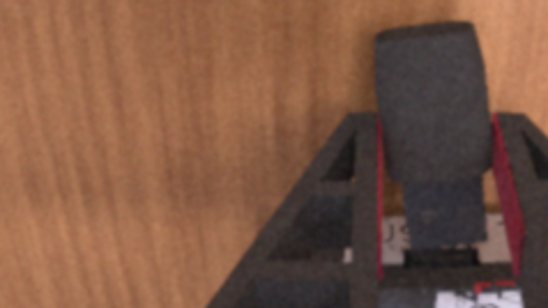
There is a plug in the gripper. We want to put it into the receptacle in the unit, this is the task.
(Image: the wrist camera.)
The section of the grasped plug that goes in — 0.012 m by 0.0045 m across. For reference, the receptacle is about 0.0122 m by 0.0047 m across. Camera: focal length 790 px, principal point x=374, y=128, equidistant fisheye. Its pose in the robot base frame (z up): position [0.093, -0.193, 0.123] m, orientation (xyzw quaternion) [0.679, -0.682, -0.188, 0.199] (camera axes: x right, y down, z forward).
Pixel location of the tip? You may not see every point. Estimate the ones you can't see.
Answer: x=448, y=240

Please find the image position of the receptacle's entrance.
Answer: x=441, y=257

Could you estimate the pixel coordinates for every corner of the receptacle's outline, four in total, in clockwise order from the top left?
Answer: x=402, y=248, x=478, y=247, x=481, y=266, x=403, y=268

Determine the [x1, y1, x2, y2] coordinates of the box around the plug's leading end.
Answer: [409, 228, 488, 251]

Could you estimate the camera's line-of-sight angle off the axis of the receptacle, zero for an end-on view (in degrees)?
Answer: 49°

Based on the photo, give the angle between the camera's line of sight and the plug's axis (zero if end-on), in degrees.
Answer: 62°

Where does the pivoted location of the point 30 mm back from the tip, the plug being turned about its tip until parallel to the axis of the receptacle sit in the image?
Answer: x=459, y=66

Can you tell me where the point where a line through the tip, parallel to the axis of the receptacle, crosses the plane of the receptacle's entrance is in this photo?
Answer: x=447, y=257

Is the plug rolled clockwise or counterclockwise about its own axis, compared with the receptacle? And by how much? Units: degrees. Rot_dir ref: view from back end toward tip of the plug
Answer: Clockwise, 1°

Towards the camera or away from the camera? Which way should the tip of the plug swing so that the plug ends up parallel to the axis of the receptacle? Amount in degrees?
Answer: Away, 11°

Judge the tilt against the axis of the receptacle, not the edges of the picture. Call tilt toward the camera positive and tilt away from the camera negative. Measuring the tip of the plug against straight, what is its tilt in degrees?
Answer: +11°

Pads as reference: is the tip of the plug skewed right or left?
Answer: Right

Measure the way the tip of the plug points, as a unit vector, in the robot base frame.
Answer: [-0.97, -0.13, 0.21]

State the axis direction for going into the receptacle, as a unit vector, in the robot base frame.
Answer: [-1.00, 0.00, 0.00]

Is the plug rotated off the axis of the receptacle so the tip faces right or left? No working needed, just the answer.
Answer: Right

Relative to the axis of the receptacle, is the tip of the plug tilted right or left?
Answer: Right

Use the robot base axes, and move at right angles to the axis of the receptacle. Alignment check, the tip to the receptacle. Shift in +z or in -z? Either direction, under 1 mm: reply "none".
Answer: none
